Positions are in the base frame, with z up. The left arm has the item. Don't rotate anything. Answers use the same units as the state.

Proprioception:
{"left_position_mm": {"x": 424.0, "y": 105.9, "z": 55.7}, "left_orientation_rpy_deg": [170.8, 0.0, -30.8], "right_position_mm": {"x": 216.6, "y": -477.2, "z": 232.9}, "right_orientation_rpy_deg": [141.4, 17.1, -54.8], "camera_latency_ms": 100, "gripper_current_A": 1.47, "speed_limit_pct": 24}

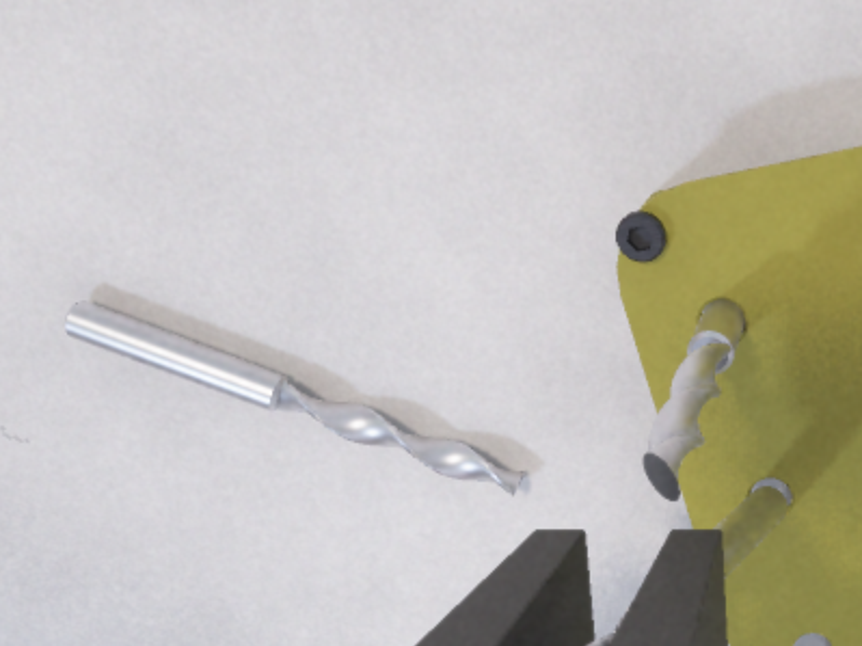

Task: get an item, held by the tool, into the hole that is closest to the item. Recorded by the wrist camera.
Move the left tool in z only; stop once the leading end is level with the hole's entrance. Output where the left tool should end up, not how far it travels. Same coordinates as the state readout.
{"x": 424.0, "y": 105.9, "z": 53.9}

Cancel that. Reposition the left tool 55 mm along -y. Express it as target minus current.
{"x": 0.0, "y": -55.0, "z": 0.0}
